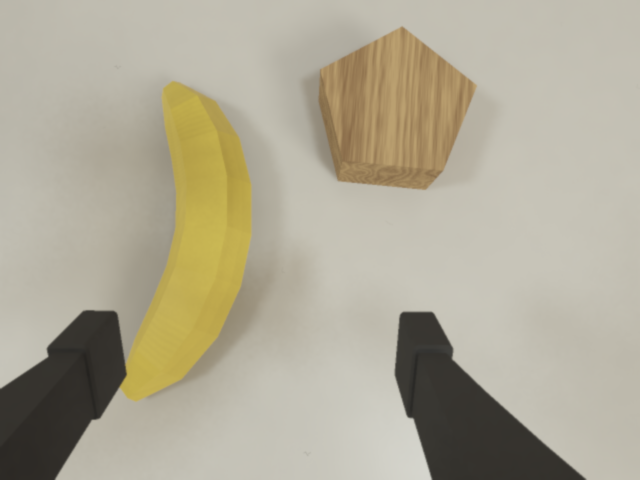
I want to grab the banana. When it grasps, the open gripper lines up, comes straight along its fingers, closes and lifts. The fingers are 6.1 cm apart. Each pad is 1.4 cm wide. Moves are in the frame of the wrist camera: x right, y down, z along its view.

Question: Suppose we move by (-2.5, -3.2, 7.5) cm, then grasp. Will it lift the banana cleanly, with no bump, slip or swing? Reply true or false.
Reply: true
